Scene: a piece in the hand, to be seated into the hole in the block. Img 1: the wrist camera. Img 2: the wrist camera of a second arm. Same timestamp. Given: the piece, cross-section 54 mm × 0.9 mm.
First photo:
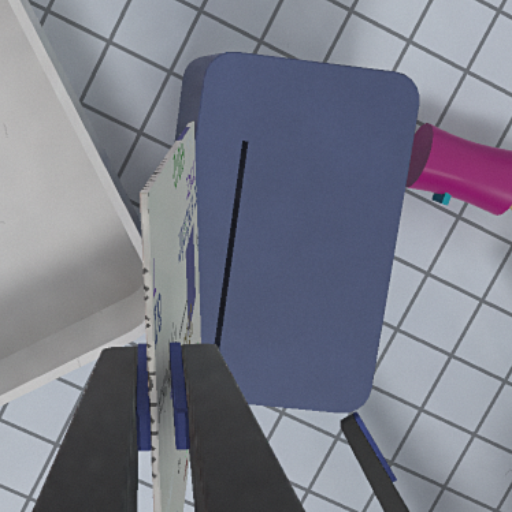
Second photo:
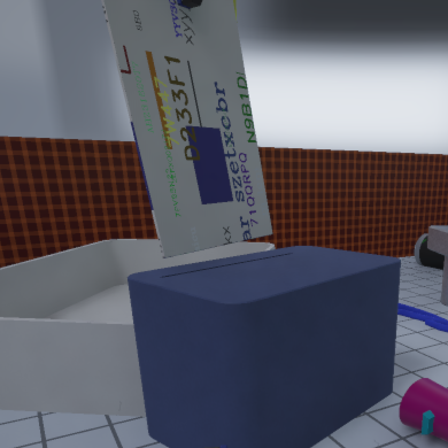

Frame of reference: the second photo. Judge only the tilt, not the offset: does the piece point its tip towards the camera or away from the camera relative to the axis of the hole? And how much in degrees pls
towards, 5°
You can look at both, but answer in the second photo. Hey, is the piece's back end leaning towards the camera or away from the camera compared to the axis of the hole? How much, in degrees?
away, 5°
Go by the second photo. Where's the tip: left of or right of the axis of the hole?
left
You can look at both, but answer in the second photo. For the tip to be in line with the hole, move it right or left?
right
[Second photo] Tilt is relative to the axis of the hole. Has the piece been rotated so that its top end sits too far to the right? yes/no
no
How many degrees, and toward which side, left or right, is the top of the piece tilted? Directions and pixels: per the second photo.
8 degrees, left
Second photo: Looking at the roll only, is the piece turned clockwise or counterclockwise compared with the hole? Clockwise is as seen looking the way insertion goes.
counterclockwise
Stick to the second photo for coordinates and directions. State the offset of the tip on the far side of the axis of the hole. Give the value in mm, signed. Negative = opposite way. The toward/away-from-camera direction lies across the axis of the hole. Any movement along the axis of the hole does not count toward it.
9.0
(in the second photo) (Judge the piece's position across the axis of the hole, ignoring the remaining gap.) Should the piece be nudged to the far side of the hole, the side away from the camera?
No
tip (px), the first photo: [195, 244]
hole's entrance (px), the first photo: [228, 260]
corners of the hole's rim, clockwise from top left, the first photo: [241, 144], [247, 145], [216, 371], [210, 370]
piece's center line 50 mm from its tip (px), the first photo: [178, 321]
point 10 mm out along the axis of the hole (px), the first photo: [235, 271]
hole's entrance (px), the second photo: [234, 263]
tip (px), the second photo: [225, 244]
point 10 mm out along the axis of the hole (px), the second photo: [233, 232]
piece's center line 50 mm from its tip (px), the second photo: [192, 79]
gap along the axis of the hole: 4.8 mm
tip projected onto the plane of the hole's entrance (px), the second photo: [226, 259]
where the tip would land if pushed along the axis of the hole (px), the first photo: [193, 239]
